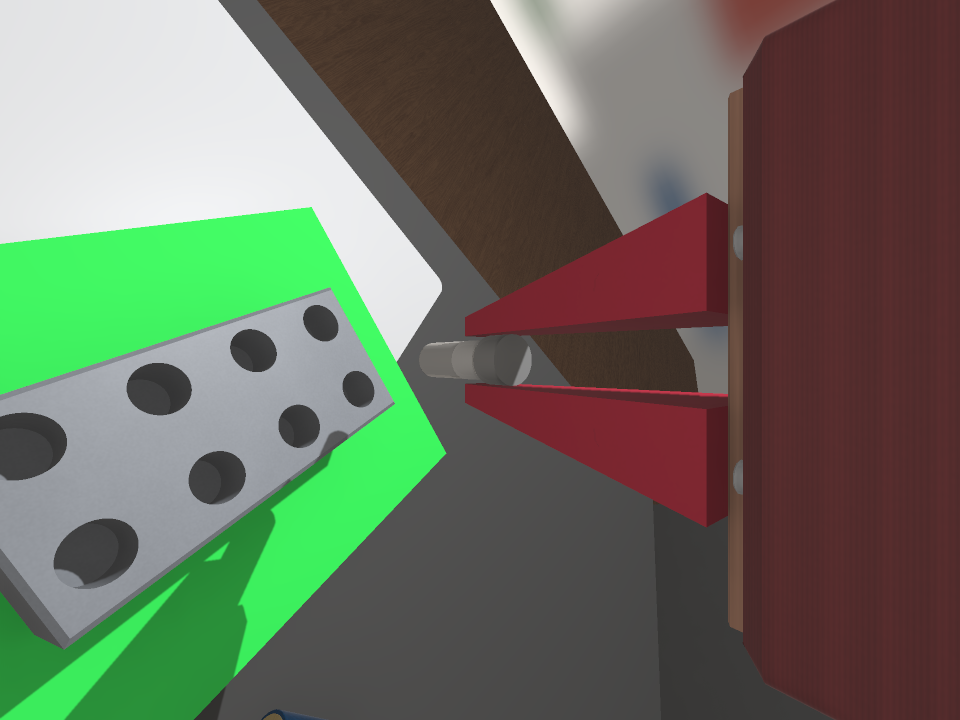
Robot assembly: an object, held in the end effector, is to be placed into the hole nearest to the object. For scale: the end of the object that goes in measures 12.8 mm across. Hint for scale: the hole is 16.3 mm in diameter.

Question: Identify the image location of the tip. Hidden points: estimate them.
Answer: x=432, y=360
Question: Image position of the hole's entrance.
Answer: x=358, y=388
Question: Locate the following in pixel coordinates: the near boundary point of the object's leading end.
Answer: x=419, y=364
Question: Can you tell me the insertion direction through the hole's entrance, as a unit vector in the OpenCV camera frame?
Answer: [-0.76, 0.29, 0.58]
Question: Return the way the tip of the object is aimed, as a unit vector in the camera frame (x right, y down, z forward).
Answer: [-0.63, 0.00, 0.78]
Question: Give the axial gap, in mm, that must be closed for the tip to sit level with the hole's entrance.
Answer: 43.5 mm
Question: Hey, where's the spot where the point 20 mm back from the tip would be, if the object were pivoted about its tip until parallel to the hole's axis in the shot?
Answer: x=472, y=343
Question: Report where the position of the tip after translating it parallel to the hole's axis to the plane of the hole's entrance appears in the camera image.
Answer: x=362, y=388
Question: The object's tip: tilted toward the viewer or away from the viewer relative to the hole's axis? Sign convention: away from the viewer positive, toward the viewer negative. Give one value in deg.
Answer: 18.4
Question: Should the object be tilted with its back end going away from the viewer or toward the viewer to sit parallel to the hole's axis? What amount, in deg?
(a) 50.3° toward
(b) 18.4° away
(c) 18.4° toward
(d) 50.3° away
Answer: b
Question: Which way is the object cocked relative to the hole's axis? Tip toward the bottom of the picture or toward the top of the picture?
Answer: up
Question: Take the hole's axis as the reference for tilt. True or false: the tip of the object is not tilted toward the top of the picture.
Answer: False
